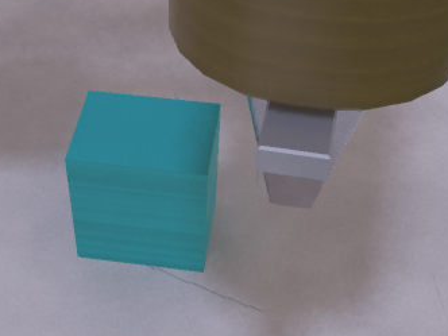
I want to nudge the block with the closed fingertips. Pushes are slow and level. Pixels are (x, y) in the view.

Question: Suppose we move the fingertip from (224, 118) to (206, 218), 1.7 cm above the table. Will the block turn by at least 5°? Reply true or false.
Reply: true
